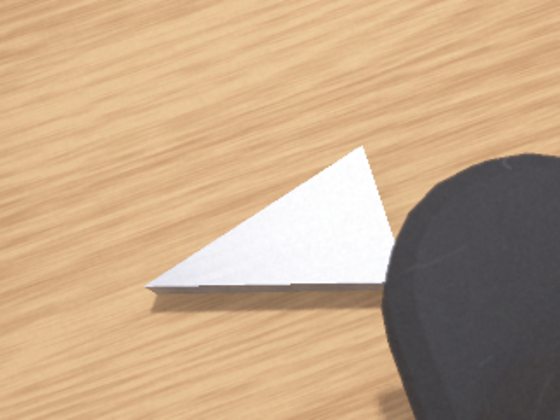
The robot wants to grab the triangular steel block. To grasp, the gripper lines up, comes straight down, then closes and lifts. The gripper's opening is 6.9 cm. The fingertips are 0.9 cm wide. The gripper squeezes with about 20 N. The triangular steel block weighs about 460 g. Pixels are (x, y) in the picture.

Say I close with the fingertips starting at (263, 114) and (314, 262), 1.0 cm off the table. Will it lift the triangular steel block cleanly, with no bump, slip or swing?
No.
